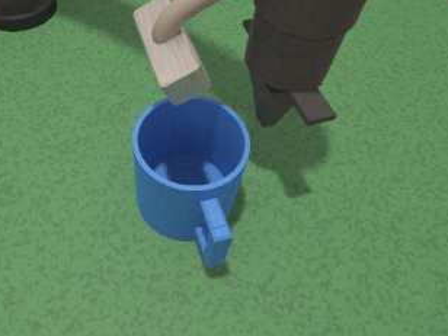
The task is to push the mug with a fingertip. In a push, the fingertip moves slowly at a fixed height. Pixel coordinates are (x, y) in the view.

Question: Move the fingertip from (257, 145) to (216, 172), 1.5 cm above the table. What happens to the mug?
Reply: It slides along with almost no turn.
